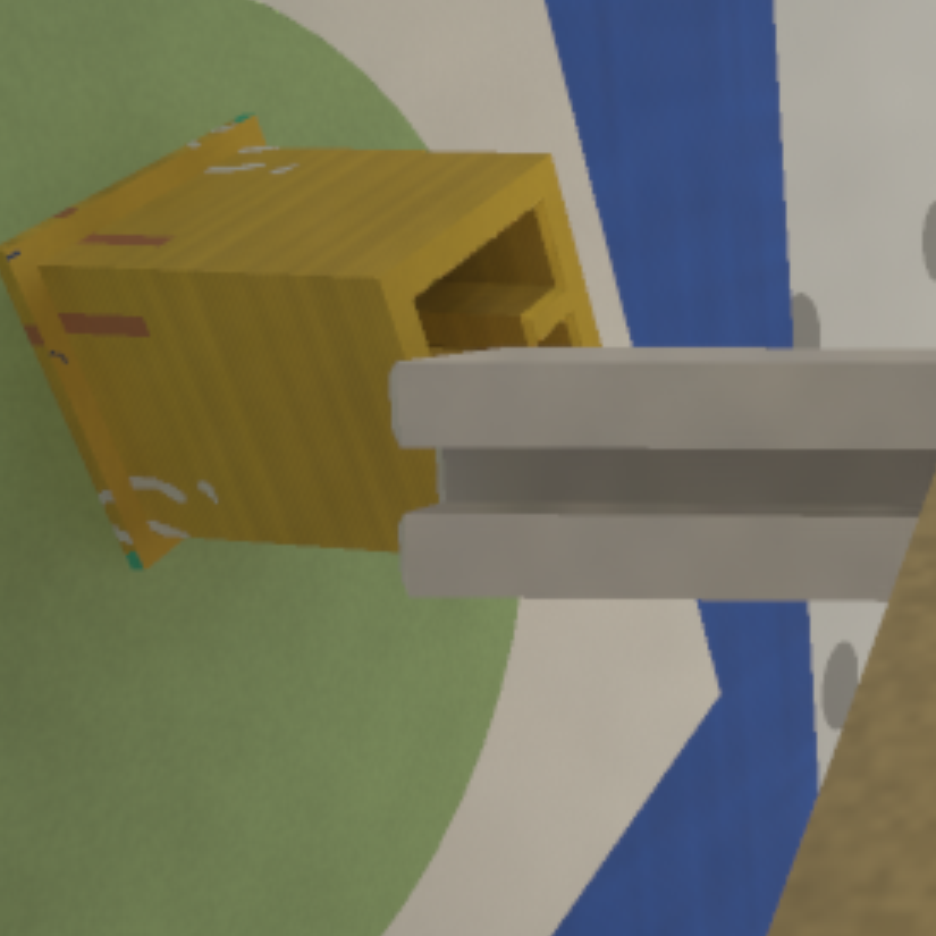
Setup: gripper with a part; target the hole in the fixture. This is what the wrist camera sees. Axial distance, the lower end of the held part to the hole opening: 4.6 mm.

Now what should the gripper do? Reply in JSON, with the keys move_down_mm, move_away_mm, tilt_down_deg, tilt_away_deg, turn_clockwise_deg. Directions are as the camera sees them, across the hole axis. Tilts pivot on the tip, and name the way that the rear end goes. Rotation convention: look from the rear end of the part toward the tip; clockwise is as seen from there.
{"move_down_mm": -8.6, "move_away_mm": 14.1, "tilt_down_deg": 3, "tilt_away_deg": -8, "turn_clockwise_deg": -24}
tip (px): [445, 465]
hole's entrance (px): [512, 350]
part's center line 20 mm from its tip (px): [731, 467]
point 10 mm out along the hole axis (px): [630, 356]
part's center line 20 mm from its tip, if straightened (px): [713, 482]
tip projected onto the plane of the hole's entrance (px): [385, 461]
